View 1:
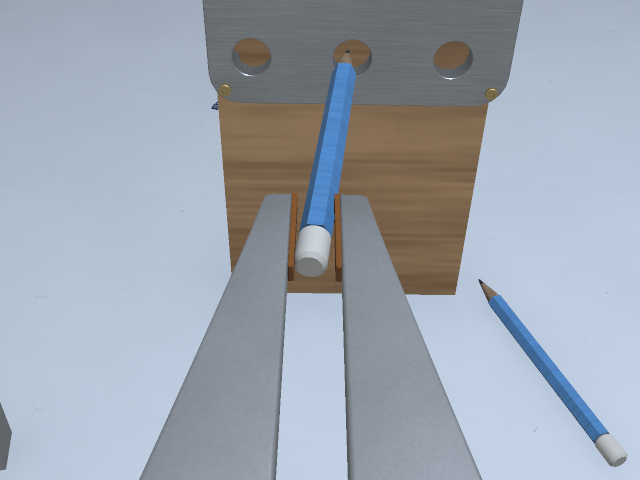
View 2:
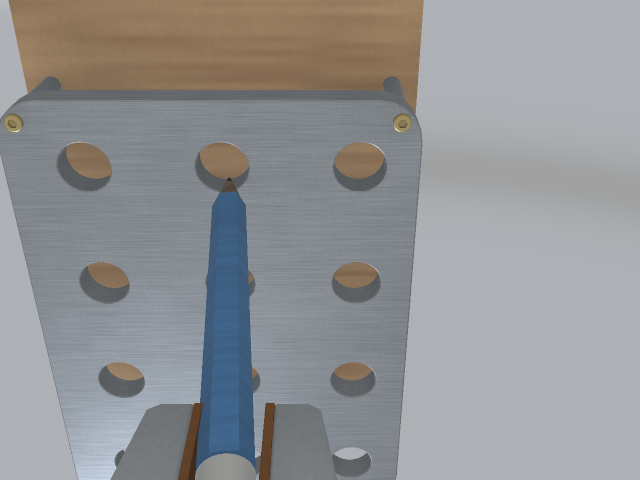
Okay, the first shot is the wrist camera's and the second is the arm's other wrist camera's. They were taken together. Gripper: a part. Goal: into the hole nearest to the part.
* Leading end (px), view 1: (347, 50)
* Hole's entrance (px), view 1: (352, 58)
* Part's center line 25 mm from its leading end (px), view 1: (341, 85)
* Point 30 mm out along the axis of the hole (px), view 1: (355, 98)
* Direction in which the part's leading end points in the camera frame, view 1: [0.11, -0.64, 0.76]
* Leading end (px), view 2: (229, 178)
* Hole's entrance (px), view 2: (222, 167)
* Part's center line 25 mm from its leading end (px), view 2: (228, 221)
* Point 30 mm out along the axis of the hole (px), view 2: (206, 224)
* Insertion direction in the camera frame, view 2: [0.00, -0.50, 0.87]
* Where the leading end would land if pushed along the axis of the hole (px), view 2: (229, 178)
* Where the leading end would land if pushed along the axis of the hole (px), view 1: (347, 50)
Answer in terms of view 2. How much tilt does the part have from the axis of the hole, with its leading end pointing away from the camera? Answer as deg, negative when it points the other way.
4.0
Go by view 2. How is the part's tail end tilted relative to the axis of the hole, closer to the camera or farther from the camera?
Closer
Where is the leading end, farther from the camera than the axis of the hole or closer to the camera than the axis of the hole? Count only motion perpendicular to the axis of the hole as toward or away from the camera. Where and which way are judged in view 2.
Farther
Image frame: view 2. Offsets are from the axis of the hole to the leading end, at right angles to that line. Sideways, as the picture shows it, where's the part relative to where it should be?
Too far right
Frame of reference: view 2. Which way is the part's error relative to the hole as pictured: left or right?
Right
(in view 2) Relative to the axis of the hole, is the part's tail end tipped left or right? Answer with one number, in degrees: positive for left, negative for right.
-5.0
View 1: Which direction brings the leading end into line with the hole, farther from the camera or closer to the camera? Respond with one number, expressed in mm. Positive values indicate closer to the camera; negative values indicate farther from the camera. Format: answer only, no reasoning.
-3.2
